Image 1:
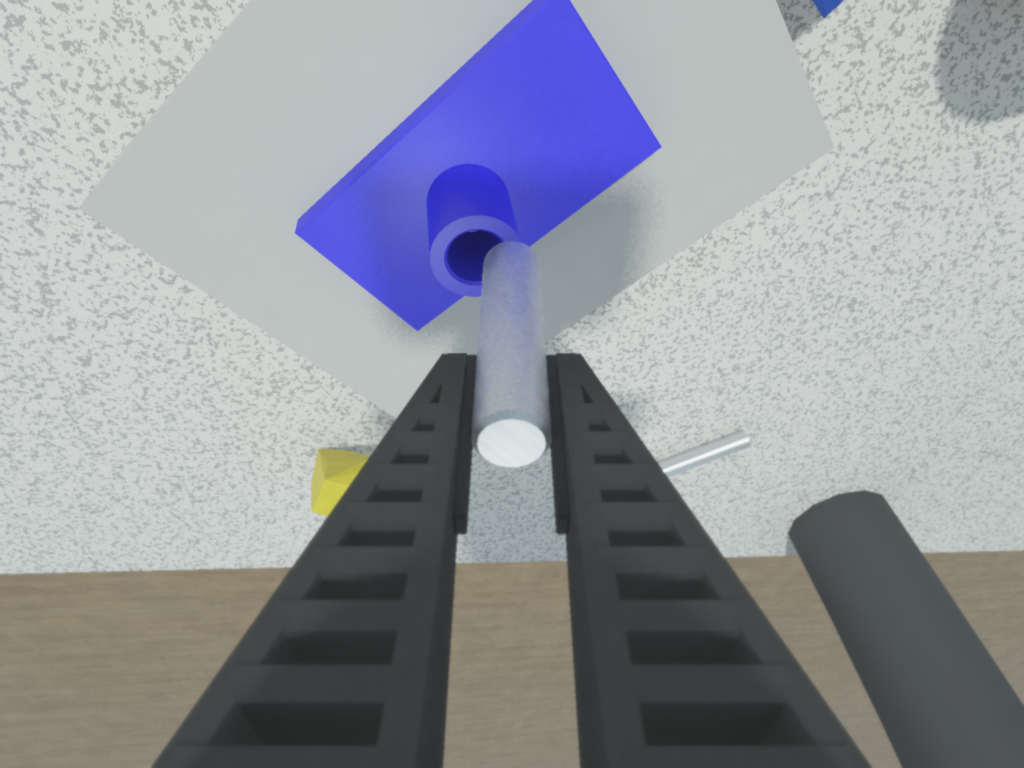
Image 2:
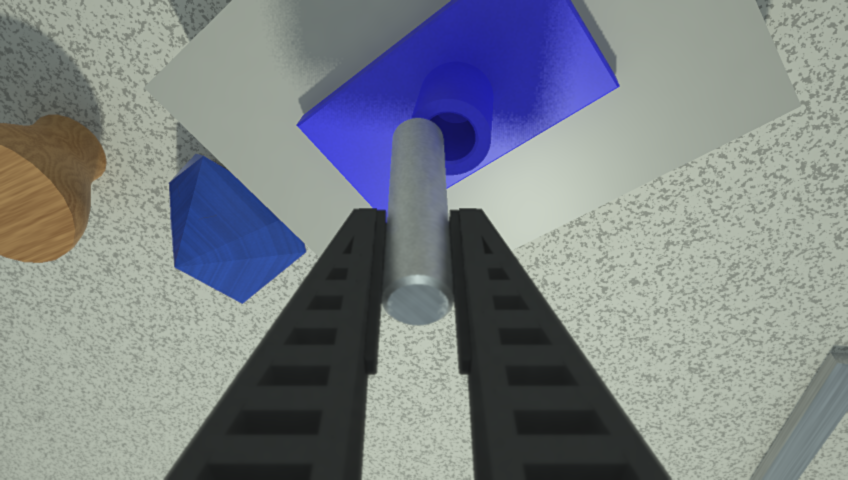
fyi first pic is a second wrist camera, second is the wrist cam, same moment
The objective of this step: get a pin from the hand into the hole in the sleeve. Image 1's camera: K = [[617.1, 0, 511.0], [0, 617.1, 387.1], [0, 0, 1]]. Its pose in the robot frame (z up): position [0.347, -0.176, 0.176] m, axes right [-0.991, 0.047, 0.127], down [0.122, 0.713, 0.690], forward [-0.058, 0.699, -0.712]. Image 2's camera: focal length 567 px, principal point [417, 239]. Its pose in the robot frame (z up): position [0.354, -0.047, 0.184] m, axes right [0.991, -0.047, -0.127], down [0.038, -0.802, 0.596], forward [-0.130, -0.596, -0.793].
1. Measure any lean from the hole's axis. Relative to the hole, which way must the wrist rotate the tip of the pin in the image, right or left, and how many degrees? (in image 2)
Right, 8 degrees

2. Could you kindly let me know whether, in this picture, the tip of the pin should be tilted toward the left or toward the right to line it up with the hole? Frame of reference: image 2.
The tip should be tilted toward the right.

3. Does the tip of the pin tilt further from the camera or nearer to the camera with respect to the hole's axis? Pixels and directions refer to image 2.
Nearer

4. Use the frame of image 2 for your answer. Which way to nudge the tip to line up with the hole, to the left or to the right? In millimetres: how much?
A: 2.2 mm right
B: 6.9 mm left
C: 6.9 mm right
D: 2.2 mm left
C
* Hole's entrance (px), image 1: [477, 258]
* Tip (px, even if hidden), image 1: [511, 264]
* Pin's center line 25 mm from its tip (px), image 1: [511, 335]
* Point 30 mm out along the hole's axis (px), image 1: [492, 352]
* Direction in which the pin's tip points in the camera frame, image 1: [0.00, -0.65, 0.76]
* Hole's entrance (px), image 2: [448, 138]
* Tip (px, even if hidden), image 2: [417, 138]
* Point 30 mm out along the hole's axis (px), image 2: [435, 211]
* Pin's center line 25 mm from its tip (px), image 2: [417, 204]
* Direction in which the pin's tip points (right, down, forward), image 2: [0.00, -0.65, 0.76]
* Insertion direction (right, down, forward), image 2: [0.13, -0.60, 0.79]
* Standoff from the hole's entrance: 2.3 mm
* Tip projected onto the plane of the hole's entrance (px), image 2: [419, 134]
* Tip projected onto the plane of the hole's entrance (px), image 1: [510, 258]
